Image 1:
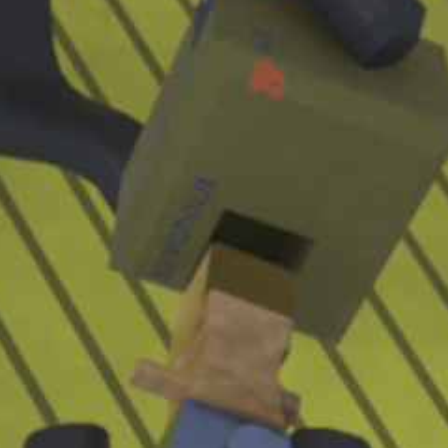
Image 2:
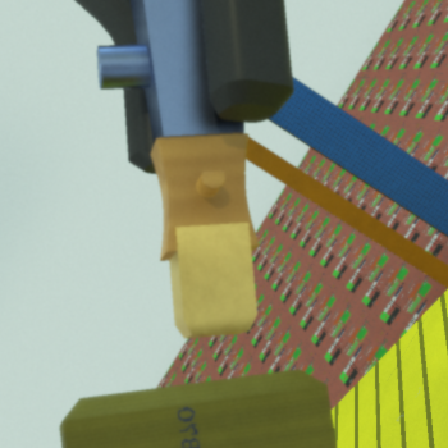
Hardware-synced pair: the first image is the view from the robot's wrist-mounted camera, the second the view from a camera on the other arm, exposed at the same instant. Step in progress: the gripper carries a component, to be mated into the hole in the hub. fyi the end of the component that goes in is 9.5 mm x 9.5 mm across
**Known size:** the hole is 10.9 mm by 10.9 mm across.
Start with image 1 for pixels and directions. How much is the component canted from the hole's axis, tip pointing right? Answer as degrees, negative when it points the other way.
4

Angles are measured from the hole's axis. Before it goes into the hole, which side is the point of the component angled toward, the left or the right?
It's angled toward the right.

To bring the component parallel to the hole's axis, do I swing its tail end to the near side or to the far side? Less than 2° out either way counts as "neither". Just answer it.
neither

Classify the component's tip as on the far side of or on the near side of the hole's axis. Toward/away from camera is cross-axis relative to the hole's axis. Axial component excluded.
near side

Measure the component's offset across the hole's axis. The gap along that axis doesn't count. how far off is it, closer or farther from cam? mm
closer, 2.1 mm

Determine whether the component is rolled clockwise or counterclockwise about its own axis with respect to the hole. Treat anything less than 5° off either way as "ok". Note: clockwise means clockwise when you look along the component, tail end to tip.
ok

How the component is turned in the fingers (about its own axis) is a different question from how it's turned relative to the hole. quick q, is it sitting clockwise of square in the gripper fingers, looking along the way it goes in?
yes

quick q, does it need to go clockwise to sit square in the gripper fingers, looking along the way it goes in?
no
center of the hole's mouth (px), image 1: (251, 261)
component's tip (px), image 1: (237, 280)
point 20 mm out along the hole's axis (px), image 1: (249, 380)
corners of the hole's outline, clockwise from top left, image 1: (224, 208), (316, 240), (276, 312), (187, 282)
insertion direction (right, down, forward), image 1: [0.02, -0.55, 0.84]
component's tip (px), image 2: (216, 334)
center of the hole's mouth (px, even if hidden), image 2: (230, 382)
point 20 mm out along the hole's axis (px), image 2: (209, 236)
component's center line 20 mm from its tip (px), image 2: (202, 185)
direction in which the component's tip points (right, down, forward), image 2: [0.09, 0.99, -0.08]
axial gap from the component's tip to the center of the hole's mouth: 6.4 mm
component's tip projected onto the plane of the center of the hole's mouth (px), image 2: (223, 382)
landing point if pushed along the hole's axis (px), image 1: (238, 245)

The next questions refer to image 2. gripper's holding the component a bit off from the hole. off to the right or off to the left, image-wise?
to the left

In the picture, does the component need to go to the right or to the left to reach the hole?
It needs to go to the right.
